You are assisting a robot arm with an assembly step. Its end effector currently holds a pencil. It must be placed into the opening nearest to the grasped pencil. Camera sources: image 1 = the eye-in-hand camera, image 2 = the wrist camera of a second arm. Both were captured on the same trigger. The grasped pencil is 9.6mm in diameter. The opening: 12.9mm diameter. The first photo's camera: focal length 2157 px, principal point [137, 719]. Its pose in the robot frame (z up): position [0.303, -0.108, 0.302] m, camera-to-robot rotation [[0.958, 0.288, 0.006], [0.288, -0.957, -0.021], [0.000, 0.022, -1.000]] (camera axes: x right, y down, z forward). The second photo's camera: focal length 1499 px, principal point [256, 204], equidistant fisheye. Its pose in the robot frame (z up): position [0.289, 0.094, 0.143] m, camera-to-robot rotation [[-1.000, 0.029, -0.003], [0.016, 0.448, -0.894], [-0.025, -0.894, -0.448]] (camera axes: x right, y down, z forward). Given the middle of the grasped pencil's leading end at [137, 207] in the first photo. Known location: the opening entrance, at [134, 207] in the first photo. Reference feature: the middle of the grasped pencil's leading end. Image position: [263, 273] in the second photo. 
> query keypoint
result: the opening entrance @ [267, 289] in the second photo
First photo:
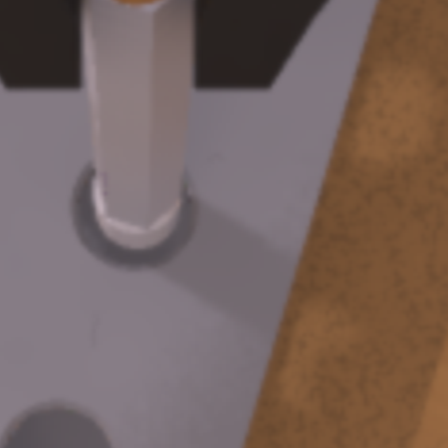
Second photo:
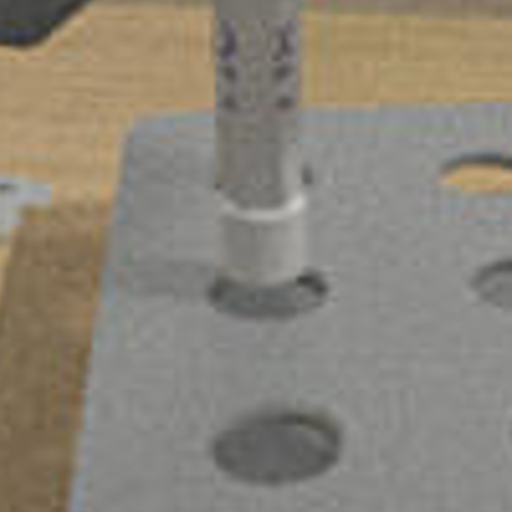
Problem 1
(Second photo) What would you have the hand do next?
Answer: It's lined up and straight, so guide it straight in.
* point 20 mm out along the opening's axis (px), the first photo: [134, 165]
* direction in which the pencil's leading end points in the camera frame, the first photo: [0.00, -0.02, 1.00]
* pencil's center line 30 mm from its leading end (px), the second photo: [256, 30]
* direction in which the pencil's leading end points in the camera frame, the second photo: [0.02, 0.89, 0.45]
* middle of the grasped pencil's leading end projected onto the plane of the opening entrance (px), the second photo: [263, 287]
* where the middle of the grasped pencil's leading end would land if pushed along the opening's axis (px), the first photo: [137, 211]

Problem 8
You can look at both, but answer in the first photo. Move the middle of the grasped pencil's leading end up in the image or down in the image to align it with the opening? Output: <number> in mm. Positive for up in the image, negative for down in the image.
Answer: 0
